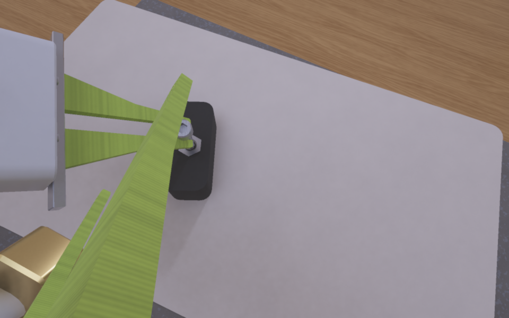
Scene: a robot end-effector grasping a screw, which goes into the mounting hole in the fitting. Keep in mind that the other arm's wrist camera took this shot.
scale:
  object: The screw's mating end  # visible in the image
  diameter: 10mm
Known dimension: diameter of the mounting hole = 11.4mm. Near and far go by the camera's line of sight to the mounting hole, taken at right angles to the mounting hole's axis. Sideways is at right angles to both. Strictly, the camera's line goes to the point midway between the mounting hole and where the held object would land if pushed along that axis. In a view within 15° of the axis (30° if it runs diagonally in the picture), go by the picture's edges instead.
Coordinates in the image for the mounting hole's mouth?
(189, 145)
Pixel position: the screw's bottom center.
(189, 145)
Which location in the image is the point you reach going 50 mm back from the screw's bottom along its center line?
(182, 129)
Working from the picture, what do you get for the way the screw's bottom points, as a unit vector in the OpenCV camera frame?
[-0.12, 0.20, 0.97]
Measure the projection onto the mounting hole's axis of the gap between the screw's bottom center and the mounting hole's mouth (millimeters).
3.7 mm
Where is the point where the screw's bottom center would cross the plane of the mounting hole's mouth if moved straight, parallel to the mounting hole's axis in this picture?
(190, 146)
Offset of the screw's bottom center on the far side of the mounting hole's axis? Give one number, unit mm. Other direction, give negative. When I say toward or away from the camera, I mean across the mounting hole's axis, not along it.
-1.8
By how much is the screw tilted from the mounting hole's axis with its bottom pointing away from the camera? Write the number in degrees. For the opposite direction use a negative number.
+13
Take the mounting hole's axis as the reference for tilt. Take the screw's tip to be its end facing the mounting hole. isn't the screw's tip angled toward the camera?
no
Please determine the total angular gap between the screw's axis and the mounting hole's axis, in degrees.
13 degrees
